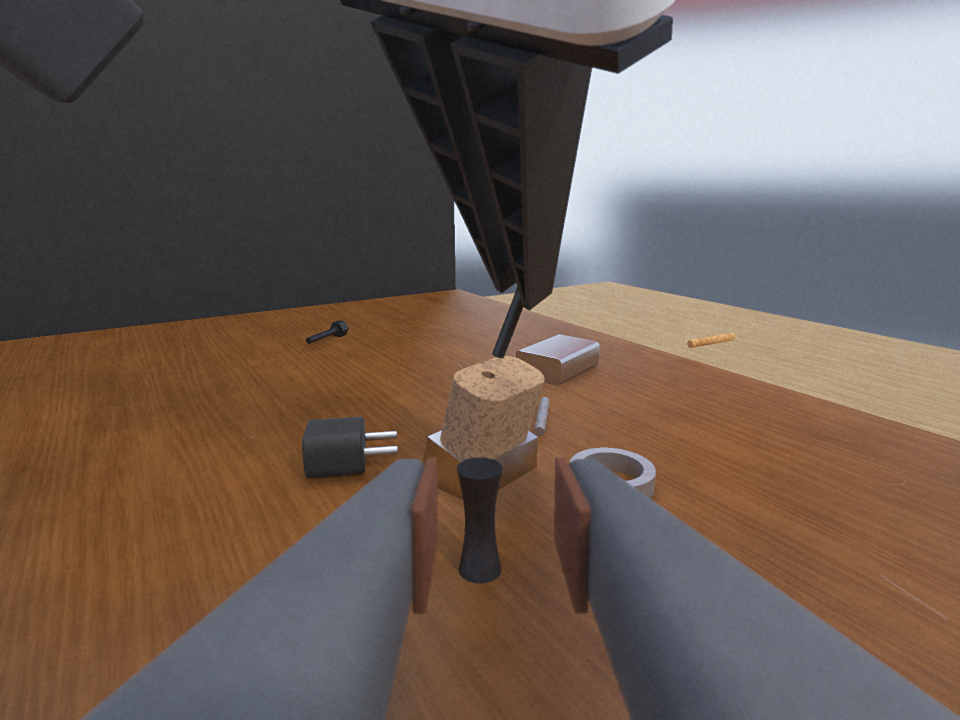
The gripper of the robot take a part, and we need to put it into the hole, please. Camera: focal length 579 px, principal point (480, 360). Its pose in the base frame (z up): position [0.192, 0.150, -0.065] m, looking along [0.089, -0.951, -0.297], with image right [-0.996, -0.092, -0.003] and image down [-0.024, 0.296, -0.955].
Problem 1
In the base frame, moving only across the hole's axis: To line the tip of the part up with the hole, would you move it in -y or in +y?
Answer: +y
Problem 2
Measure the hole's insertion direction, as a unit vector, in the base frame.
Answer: [0.23, -0.17, -0.96]
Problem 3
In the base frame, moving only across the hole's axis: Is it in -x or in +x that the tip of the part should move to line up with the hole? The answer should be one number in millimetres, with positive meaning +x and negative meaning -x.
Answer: +2
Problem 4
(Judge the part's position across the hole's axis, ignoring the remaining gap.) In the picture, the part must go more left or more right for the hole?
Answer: More left
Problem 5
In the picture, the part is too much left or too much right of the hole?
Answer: Too much right
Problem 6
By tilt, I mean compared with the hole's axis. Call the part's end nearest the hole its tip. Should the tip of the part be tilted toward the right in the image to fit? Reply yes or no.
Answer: yes
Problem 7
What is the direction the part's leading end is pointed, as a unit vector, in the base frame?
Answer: [0.34, -0.03, -0.94]
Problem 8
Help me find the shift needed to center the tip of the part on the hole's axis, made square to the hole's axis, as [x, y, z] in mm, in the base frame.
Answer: [2.3, 2.9, 0.0]
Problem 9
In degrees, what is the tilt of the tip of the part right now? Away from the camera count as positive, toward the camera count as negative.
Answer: -8.3°
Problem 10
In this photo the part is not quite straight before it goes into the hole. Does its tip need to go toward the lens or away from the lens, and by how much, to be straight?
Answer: Away from the lens, 8.3°
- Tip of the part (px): (498, 355)
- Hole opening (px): (488, 374)
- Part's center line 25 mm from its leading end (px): (516, 307)
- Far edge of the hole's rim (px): (489, 371)
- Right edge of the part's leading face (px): (503, 357)
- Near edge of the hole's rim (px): (487, 378)
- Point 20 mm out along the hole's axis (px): (497, 338)
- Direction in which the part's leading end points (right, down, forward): [-0.33, 0.88, 0.33]
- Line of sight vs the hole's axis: 61.1 deg
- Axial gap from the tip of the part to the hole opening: 10 mm
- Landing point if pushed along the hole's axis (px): (493, 373)
